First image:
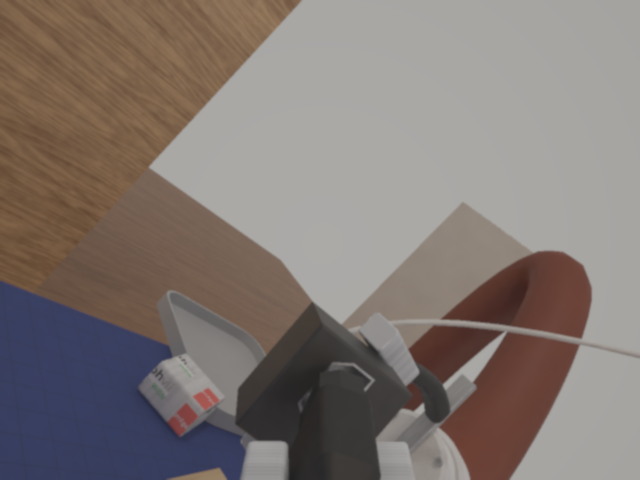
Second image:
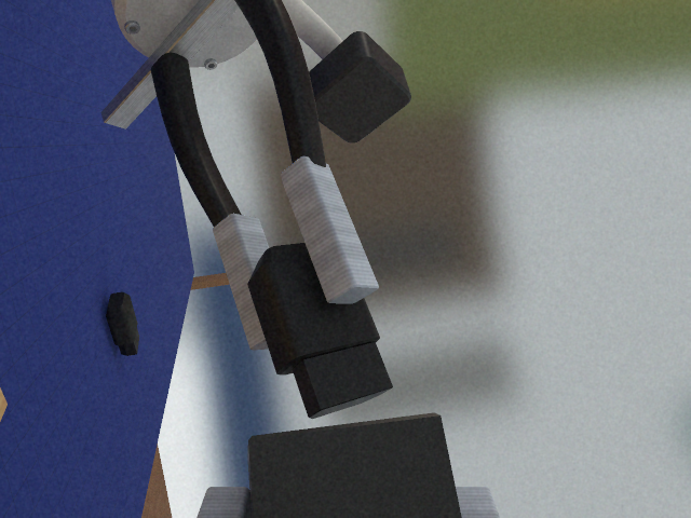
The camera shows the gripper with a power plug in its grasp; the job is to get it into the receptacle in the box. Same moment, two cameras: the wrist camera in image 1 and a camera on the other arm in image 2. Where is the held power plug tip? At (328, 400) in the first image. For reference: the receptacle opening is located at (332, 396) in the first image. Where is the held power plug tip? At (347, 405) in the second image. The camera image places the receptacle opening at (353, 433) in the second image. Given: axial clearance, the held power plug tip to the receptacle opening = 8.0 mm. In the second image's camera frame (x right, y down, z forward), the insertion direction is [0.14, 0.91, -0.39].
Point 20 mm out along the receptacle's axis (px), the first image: (342, 425)
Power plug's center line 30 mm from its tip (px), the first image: (329, 469)
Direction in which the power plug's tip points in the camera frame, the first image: [0.01, -0.31, 0.95]
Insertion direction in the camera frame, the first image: [-0.13, -0.13, 0.98]
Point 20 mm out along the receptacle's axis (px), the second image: (342, 358)
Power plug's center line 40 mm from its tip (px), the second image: (300, 274)
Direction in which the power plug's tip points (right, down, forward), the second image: [0.35, 0.88, -0.33]
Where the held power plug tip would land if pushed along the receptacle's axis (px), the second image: (351, 435)
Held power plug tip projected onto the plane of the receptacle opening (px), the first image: (325, 390)
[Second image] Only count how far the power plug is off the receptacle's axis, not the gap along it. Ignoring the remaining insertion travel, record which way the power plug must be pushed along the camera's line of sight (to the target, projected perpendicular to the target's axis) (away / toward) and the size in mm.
Toward, 3.2 mm
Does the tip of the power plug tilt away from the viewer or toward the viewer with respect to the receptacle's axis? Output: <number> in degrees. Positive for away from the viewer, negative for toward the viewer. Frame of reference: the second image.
3
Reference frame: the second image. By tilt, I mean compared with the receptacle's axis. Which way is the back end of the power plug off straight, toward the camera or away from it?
Toward the camera, by 3°.
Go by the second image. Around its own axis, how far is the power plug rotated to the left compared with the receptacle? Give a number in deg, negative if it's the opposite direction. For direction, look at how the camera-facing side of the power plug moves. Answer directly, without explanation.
-19
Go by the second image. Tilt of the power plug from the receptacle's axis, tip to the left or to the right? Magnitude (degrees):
Right, 12 deg
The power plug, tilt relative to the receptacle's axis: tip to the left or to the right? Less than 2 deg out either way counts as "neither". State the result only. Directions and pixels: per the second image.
Right
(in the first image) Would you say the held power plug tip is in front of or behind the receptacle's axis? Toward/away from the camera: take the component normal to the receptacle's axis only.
In front
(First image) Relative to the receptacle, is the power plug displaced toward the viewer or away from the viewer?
Toward the viewer
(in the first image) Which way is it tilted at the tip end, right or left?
right
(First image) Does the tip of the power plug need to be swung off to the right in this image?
No.
